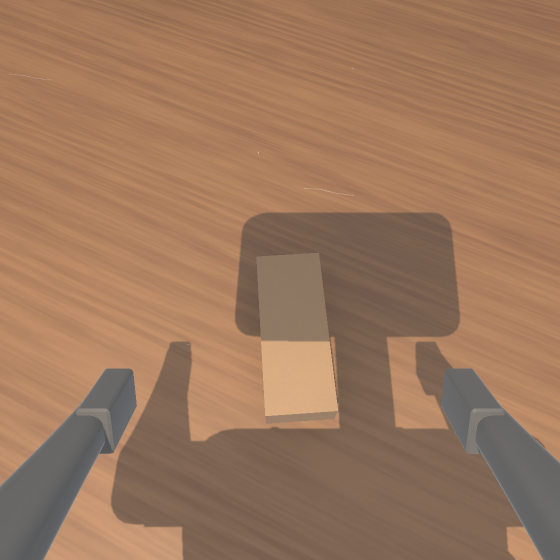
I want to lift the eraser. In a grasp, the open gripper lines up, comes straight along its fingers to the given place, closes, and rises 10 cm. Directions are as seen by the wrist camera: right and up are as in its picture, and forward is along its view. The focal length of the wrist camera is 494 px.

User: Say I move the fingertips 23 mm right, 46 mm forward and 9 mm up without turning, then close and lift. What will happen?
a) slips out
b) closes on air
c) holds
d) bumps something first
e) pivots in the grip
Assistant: c

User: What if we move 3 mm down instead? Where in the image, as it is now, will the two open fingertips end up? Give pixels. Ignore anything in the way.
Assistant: (135, 400) and (442, 400)
